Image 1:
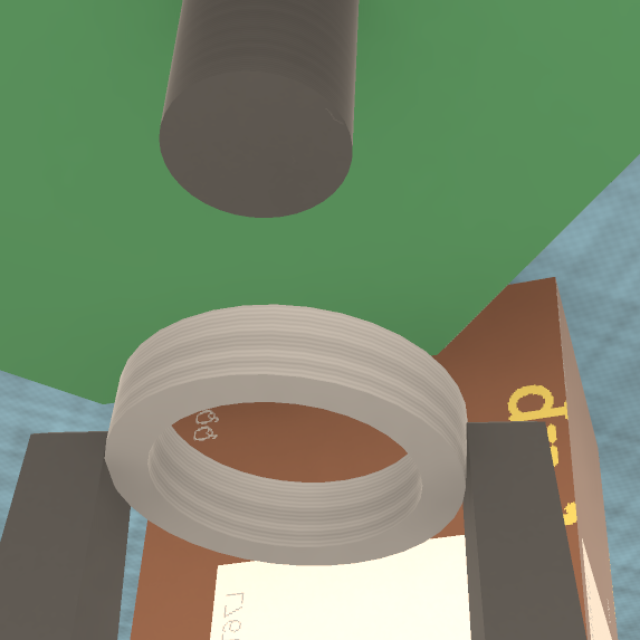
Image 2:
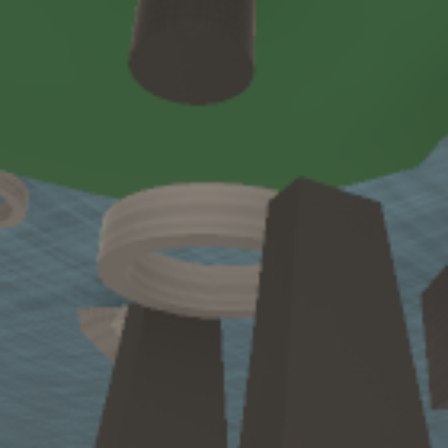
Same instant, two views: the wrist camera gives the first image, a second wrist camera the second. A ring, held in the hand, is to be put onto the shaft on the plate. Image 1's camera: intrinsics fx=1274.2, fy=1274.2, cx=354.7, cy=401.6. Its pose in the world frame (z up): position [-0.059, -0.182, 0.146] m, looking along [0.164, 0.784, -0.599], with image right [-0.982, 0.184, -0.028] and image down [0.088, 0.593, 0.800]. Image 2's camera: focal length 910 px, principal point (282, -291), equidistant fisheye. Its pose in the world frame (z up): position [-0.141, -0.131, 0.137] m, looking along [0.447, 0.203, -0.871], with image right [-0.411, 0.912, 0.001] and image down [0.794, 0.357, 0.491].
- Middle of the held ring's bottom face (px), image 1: (293, 413)
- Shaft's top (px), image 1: (256, 148)
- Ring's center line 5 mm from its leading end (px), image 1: (287, 459)
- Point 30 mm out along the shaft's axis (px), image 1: (230, 379)
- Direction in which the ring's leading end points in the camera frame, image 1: [0.07, -0.82, 0.57]
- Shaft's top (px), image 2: (191, 69)
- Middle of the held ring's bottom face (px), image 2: (220, 233)
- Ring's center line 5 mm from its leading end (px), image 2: (219, 266)
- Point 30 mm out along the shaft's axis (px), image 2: (176, 234)
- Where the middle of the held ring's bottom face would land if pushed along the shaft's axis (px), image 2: (229, 60)
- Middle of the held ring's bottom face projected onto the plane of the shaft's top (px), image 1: (310, 176)
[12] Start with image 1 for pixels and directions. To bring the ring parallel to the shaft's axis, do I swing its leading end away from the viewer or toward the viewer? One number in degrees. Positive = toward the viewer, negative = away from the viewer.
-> -2.1
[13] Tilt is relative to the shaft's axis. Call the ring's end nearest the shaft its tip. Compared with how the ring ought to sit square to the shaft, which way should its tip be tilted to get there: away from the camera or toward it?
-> Away from the camera
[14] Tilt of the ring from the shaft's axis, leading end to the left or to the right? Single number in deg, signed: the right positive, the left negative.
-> 2.2
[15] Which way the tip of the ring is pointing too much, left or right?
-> It points too much to the right.
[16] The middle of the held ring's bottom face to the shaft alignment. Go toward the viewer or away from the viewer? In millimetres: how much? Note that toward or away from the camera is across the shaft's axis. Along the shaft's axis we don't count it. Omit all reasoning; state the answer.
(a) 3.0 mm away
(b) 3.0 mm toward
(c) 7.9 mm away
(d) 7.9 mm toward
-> b
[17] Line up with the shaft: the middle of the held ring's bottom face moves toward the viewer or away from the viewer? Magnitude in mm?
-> 3.0 mm toward
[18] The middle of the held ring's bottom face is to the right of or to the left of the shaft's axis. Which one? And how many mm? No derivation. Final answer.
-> 5.8 mm right
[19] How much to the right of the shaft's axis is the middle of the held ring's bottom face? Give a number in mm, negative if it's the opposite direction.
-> 5.8
